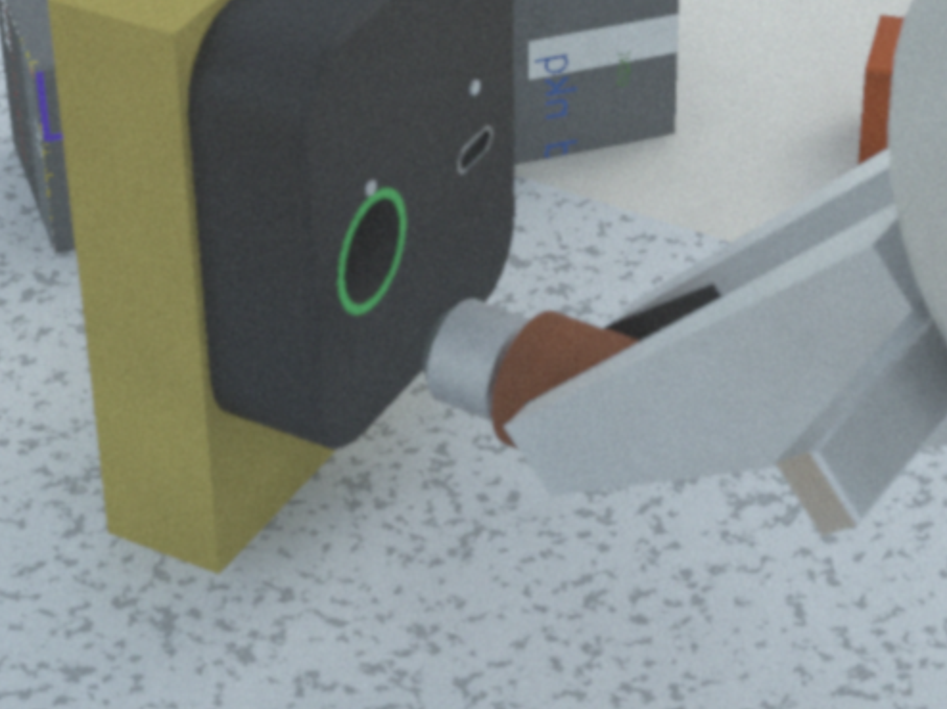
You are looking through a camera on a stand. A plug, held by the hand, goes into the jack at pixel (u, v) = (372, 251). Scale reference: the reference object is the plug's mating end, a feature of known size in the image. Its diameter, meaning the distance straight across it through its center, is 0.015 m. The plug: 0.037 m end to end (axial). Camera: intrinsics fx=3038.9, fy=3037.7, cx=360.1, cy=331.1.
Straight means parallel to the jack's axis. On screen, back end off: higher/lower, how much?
Lower, 2°

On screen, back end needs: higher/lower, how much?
Higher, 2°

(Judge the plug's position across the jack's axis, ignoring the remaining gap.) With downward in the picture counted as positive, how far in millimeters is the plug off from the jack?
+9.4 mm

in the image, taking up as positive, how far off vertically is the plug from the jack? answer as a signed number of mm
-9.4 mm

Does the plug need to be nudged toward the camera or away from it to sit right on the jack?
Toward it

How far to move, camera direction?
7.5 mm toward the camera.

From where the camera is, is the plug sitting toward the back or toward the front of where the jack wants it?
back

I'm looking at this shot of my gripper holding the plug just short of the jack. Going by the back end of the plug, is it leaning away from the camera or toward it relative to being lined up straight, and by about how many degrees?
Toward the camera, 3°
